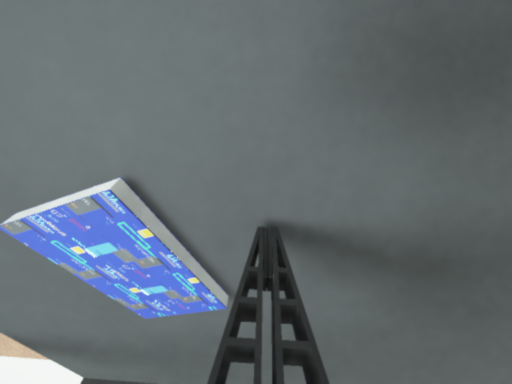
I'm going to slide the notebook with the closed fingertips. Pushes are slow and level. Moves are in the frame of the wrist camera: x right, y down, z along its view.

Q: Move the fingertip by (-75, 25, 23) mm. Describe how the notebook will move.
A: It slides along with almost no turn.

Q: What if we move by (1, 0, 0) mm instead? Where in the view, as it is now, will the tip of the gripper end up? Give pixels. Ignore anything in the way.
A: (268, 235)

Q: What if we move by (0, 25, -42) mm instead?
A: (272, 318)

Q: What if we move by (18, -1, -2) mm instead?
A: (297, 233)

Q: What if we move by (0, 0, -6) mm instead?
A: (267, 236)
